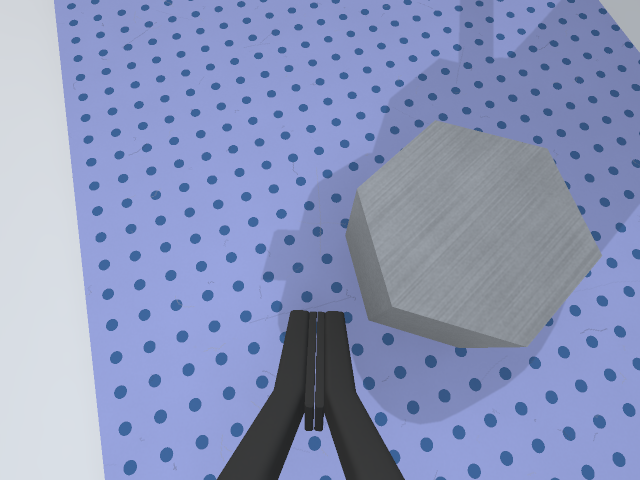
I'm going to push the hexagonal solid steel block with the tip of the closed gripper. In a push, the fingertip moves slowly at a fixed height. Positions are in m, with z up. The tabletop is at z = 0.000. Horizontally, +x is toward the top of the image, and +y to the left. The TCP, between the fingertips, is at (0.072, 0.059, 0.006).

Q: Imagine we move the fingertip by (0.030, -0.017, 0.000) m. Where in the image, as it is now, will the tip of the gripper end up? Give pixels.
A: (362, 241)

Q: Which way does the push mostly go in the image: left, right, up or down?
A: up

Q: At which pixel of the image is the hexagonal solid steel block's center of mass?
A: (448, 243)

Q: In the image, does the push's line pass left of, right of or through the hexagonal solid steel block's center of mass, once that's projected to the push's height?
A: Left of it

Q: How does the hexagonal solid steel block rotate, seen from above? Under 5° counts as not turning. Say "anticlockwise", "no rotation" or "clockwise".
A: clockwise
